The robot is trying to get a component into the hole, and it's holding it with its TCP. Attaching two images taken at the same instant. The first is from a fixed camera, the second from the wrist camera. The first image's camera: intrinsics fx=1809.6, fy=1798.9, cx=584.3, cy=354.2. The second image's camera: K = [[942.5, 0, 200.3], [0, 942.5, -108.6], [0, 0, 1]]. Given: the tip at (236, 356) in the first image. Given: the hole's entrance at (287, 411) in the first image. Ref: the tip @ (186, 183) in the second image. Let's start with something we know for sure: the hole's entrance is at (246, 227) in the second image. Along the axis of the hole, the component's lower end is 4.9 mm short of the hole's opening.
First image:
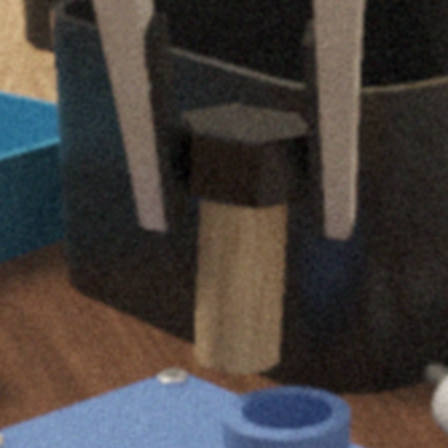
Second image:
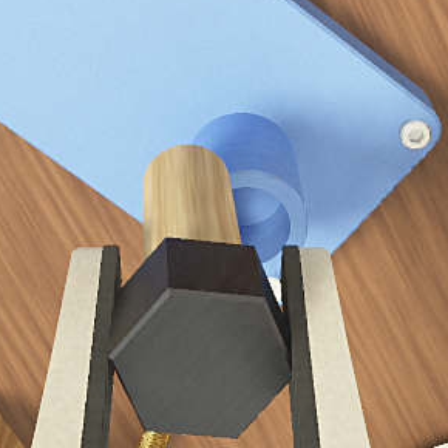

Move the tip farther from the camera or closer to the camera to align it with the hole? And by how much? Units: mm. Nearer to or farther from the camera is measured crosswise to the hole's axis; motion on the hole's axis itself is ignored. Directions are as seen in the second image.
12 mm farther

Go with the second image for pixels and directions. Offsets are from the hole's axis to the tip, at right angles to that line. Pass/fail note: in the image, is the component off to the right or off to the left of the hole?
Off to the left

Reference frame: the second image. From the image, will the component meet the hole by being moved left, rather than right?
No

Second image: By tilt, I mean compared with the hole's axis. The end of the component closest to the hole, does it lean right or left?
It leans left.
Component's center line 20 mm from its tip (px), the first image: (241, 249)
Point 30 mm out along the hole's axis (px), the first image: (284, 244)
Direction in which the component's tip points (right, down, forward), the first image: [-0.12, 0.92, 0.38]
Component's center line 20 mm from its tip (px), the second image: (193, 256)
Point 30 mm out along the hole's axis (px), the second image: (256, 347)
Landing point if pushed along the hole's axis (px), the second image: (186, 168)
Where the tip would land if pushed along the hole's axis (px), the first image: (237, 382)
